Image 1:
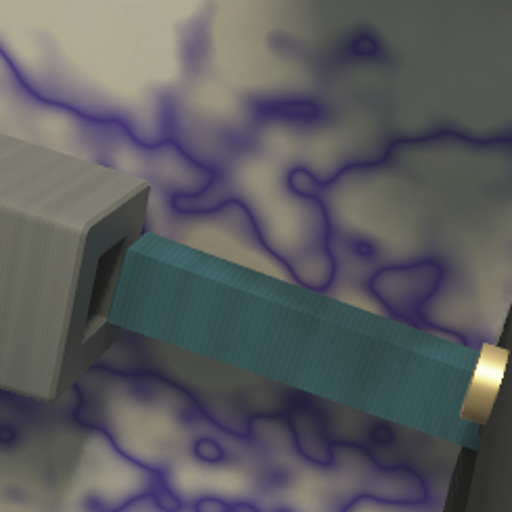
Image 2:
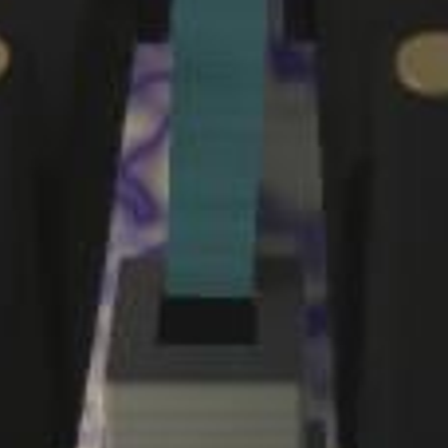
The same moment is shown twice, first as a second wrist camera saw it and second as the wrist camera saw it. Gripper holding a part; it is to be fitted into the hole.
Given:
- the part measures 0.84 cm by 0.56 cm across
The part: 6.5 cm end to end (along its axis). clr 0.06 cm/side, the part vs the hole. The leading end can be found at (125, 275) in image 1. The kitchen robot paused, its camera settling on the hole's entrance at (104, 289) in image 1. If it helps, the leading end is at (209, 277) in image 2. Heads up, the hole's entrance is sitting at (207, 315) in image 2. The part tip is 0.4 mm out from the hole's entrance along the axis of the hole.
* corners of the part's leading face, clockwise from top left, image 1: (124, 248), (145, 230), (126, 301), (105, 321)
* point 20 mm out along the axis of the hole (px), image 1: (302, 351)
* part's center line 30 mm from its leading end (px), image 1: (404, 374)
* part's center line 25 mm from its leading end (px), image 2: (218, 66)
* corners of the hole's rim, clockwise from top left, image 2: (160, 288), (256, 288), (256, 344), (155, 344)
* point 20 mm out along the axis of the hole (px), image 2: (204, 146)
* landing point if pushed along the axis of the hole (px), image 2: (209, 280)
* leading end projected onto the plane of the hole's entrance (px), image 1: (122, 274)

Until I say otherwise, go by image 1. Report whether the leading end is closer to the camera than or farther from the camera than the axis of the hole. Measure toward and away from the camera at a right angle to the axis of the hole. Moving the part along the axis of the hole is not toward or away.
farther

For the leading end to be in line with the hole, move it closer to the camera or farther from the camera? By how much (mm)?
closer, 4.0 mm

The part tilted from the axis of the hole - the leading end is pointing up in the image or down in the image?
up

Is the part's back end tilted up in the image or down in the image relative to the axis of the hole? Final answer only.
down
